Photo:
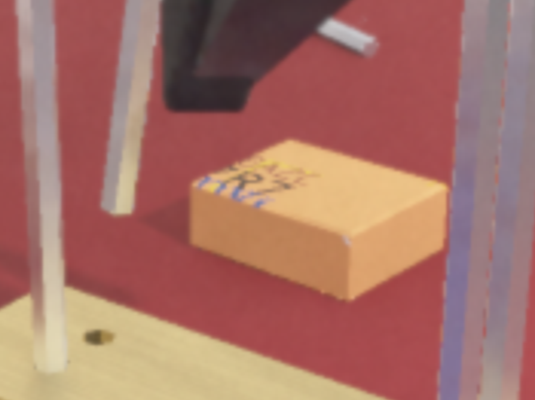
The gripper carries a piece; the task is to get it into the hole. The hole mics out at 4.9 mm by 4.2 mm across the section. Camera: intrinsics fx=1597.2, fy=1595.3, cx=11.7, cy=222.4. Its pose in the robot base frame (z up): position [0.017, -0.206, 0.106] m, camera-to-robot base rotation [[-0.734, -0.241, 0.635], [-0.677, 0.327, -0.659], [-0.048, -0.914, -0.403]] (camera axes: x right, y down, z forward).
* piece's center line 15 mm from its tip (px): [130, 101]
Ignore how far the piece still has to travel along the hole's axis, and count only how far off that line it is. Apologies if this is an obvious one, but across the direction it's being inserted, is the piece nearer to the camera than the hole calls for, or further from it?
nearer
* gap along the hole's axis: 1.95 cm
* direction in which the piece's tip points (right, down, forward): [-0.08, 0.86, 0.50]
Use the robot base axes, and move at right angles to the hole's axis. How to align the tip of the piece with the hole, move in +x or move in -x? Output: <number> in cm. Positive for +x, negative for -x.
0.36
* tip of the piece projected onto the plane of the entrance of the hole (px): [120, 344]
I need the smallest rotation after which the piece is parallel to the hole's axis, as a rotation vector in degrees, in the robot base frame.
[0, 10, 0]
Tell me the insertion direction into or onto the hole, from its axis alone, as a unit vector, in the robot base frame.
[0.00, 0.00, -1.00]
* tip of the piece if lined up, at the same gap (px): [94, 201]
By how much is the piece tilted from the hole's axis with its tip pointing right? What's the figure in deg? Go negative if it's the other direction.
-8
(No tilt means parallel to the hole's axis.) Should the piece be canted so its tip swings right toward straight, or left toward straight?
Right
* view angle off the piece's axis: 61°
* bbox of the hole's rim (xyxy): [81, 329, 114, 345]
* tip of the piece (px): [117, 208]
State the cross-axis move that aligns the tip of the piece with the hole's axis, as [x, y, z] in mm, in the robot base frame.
[3.6, 0.2, 0.0]
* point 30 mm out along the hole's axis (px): [91, 125]
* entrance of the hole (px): [98, 337]
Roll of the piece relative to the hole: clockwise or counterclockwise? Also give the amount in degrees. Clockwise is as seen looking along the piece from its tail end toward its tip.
Hard to tell from this view: probably between 7° clockwise and 34° counterclockwise. I'd look again from closer, or from another side.
